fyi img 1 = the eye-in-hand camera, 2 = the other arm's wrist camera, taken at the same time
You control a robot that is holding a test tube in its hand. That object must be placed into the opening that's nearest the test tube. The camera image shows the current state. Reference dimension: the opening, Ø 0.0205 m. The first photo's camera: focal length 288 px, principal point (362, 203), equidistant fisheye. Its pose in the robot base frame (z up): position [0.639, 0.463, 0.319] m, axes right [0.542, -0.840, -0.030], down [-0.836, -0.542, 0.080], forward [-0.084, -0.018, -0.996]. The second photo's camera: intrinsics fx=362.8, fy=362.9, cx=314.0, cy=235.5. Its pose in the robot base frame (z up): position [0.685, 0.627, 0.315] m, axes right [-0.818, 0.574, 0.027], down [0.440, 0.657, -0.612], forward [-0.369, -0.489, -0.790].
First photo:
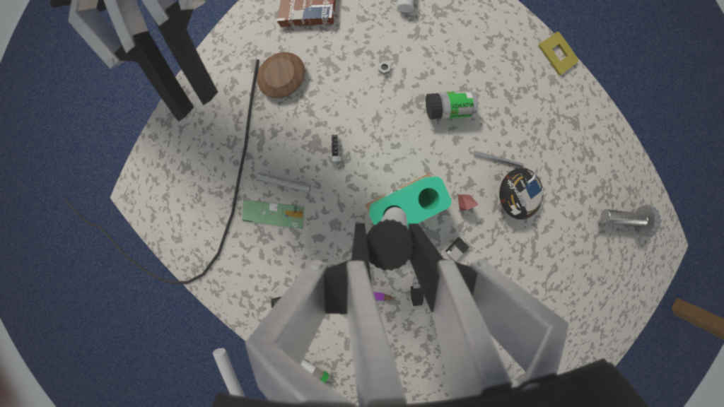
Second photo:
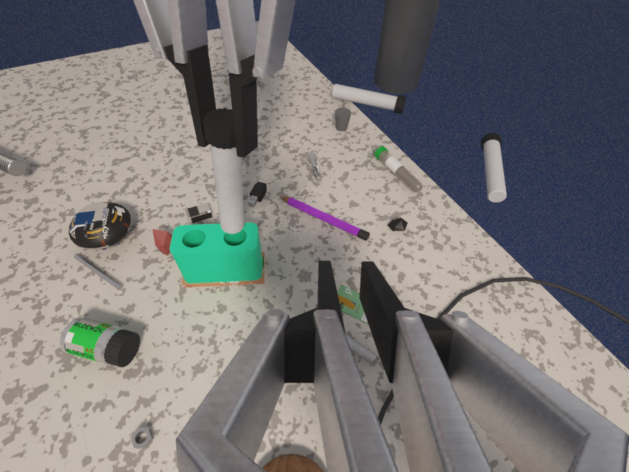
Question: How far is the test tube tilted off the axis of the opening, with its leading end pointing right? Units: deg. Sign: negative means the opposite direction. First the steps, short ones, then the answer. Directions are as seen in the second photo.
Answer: Leading end at (232, 224)
50 mm back along its center line: (229, 185)
If it were straight, that would be at (222, 182)
The difference has a component of 5.9 px right
At about 1.36 px/mm, that's 5.9 / 1.36 = 4.3 mm
Its rear end leans asin(4.3 / 50) = 5° that way, so its leading end points left
Answer: -5
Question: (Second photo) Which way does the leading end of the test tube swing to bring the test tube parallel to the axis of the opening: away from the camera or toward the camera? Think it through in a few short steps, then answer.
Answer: If it were straight, the test tube would be seen about 41° from end-on
It's seen about 37° from end-on
Its rear end leans 41 - 37 = 4° toward the camera, so its leading end points away from the camera
Answer: toward
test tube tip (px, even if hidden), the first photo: (395, 218)
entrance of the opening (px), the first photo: (393, 216)
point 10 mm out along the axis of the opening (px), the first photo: (394, 217)
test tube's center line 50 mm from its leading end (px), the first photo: (393, 227)
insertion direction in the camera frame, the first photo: [0.03, -0.08, 1.00]
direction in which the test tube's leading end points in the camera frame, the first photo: [0.15, -0.08, 0.99]
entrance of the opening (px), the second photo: (235, 236)
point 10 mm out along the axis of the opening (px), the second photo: (233, 229)
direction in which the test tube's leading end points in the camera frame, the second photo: [-0.13, 0.57, 0.81]
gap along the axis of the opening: 16.5 mm
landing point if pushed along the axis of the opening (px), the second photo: (235, 236)
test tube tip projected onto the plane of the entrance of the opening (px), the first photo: (393, 216)
